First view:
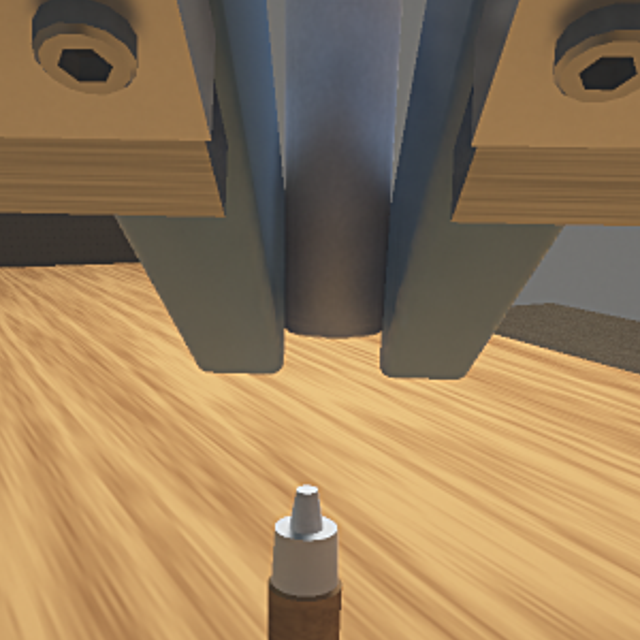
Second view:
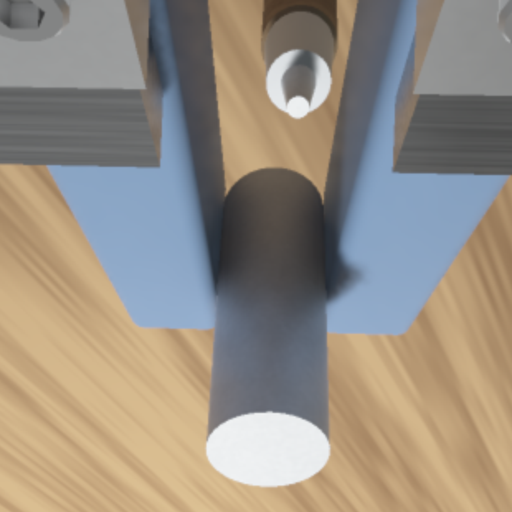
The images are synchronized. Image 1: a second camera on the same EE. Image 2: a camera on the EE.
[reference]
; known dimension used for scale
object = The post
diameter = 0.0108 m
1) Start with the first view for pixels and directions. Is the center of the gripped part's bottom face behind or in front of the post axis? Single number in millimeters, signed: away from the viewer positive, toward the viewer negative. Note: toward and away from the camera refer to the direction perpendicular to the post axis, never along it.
-0.1
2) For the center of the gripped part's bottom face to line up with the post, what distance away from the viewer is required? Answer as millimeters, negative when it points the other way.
0.1
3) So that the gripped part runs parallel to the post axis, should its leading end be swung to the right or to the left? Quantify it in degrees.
1 degree left
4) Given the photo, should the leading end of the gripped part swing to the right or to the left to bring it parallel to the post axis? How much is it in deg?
1 degree left
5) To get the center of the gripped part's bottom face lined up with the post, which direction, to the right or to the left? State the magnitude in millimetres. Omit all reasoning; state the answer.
3.0 mm left
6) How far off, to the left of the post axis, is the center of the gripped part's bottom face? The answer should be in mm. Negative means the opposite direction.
-3.0
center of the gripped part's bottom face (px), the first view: (333, 329)
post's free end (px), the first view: (307, 489)
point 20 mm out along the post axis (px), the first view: (310, 354)
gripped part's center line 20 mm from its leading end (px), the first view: (338, 161)
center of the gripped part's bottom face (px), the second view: (273, 211)
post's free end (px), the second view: (298, 107)
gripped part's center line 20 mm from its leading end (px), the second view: (270, 321)
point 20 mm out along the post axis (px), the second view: (296, 196)
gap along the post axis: 23.4 mm
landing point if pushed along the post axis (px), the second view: (277, 106)
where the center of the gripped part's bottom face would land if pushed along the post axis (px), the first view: (327, 490)
